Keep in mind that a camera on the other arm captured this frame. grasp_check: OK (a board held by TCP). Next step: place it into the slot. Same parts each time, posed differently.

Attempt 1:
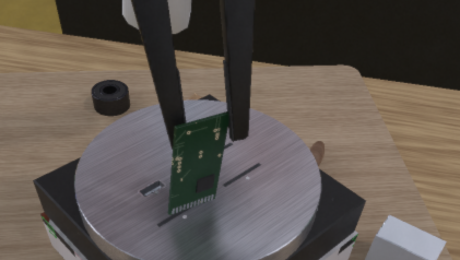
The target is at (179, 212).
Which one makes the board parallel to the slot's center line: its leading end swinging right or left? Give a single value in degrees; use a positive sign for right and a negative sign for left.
6
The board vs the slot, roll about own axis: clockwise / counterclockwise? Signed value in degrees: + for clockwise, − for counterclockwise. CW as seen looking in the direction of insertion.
9
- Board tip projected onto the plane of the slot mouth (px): (192, 210)
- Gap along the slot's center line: 3.4 mm

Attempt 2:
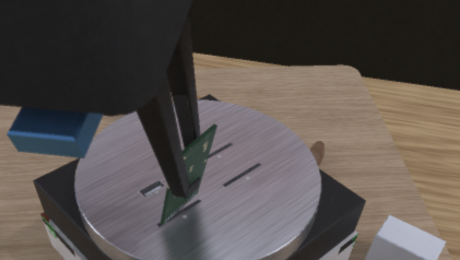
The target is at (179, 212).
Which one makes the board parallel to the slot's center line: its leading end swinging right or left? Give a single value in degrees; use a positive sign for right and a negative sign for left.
9
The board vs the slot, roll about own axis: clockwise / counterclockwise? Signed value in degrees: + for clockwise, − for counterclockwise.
-10
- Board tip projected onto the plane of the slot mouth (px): (179, 212)
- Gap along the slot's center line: 3.0 mm

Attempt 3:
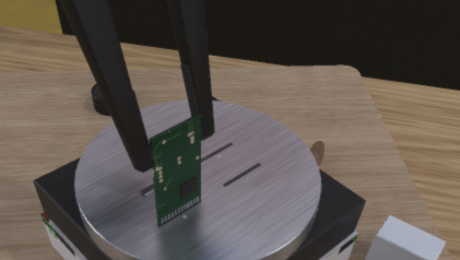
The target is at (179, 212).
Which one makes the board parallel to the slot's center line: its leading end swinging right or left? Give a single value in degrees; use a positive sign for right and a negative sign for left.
0
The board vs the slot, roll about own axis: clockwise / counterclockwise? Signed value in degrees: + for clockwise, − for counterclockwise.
0
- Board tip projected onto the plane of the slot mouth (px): (179, 212)
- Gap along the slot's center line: 0.6 mm

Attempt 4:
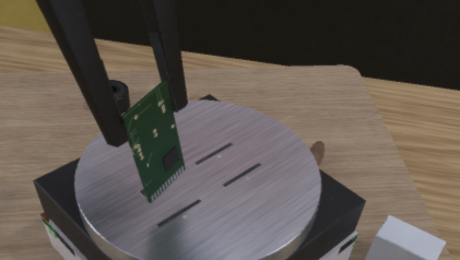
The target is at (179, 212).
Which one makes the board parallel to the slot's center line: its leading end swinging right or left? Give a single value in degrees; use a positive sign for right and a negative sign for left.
-8
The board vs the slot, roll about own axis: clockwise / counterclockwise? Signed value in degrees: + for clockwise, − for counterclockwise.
-11
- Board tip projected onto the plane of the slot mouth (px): (168, 203)
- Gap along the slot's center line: 11.7 mm

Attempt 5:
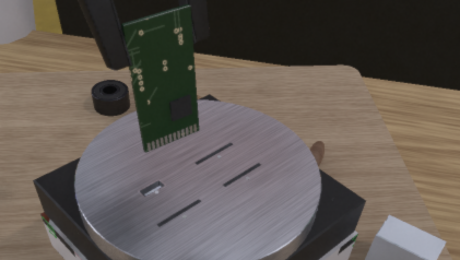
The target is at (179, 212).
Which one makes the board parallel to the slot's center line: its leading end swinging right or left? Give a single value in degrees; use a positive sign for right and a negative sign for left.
-3
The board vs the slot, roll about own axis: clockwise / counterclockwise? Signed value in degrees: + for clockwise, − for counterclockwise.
8
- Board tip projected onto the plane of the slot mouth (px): (176, 214)
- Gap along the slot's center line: 44.6 mm

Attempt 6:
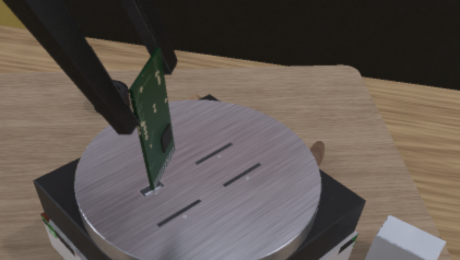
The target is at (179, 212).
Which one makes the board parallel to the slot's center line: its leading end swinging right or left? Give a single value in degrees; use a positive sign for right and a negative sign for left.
-4
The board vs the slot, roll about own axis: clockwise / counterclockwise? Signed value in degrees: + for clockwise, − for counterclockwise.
-30
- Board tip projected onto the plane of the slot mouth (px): (166, 213)
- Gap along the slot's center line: 28.4 mm

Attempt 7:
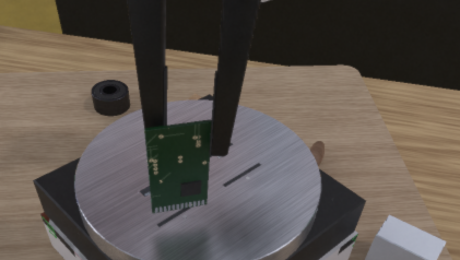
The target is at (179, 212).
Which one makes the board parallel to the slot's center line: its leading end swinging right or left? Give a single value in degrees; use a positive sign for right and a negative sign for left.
1
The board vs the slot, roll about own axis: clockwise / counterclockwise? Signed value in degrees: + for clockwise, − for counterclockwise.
27
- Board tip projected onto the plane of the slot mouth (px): (180, 220)
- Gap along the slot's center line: 9.0 mm

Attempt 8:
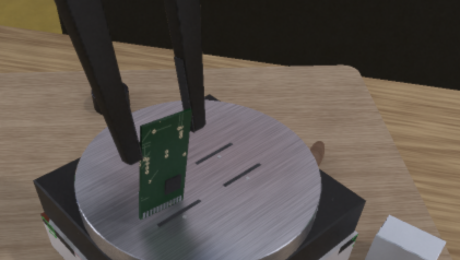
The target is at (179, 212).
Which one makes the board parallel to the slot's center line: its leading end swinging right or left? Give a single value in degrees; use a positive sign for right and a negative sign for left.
6
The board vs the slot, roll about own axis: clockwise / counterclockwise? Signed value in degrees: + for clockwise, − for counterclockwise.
0
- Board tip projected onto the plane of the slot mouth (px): (161, 211)
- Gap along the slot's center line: 1.8 mm
